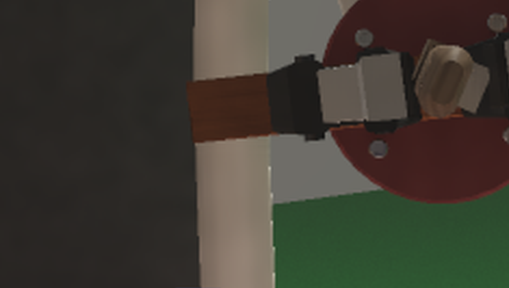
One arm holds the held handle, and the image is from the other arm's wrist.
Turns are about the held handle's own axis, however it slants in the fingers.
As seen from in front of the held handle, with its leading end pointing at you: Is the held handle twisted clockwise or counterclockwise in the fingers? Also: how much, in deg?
Clockwise, 30 degrees
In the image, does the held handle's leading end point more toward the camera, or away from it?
Toward
